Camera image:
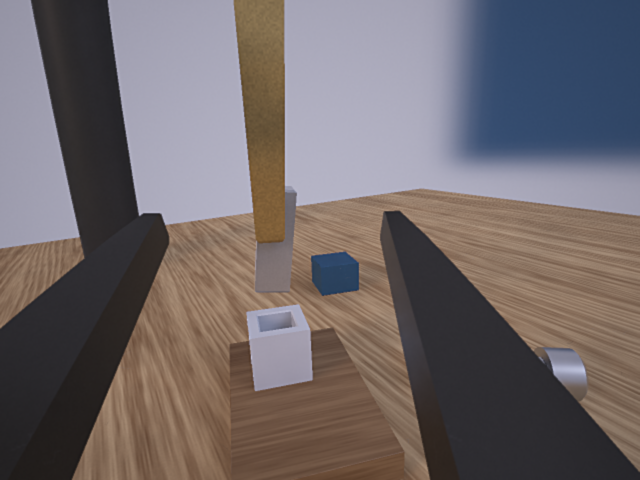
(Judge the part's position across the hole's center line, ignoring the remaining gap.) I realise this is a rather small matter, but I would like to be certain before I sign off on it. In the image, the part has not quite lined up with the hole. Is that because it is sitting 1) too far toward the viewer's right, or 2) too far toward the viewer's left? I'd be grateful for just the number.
2

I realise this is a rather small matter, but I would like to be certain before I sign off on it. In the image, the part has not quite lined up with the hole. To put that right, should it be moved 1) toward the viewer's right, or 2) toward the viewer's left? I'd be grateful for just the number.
1

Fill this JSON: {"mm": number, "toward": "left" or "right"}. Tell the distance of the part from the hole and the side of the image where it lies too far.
{"mm": 1, "toward": "left"}

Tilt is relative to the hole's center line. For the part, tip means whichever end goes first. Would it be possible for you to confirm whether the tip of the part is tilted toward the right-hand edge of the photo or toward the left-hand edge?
It is tilted toward the left-hand edge.
